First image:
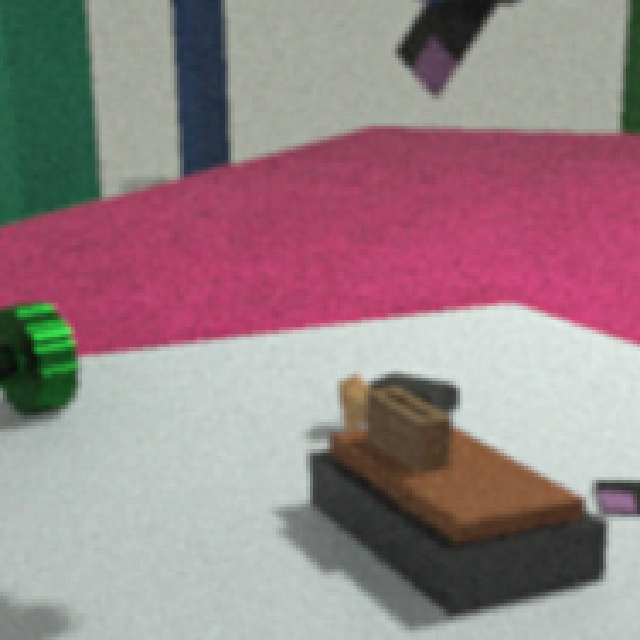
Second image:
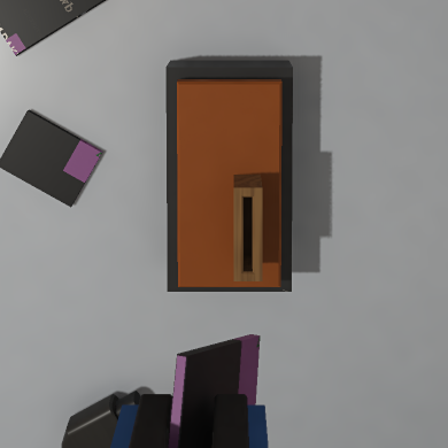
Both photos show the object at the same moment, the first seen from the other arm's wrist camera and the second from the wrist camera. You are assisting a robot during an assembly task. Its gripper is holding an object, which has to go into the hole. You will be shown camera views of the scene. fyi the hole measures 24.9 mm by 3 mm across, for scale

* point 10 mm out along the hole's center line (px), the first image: (408,367)
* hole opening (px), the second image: (248,235)
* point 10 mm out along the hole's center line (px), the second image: (248,248)
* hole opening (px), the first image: (407,403)
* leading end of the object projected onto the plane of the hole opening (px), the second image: (244,236)
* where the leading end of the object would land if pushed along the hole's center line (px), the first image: (411,402)
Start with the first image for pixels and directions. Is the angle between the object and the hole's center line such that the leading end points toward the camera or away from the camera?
away
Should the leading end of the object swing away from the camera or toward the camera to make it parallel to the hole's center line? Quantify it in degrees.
toward, 8 deg
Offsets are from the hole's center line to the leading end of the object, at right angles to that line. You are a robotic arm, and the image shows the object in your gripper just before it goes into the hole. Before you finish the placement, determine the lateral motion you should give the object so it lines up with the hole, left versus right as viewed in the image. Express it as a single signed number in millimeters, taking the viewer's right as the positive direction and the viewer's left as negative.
-1 mm
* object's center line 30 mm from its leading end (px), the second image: (179,433)
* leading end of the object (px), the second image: (251,399)
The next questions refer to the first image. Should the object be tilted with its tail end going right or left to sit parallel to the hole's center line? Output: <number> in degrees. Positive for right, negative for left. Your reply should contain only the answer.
-33
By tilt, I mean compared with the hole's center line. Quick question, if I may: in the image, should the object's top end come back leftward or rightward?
It should come back 33° leftward.
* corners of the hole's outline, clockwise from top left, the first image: (381,392), (390,391), (435,416), (425,417)
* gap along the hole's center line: 82 mm
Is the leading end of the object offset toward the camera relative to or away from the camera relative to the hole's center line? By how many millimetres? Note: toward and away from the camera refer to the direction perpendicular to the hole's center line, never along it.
away, 1 mm
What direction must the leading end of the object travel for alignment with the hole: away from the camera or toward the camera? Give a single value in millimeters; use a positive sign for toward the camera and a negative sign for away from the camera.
1
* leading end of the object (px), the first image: (415,75)
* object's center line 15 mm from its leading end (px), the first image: (450,19)
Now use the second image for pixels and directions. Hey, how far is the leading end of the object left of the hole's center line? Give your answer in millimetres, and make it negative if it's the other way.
1
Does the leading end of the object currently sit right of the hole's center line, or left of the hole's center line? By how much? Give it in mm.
left, 1 mm
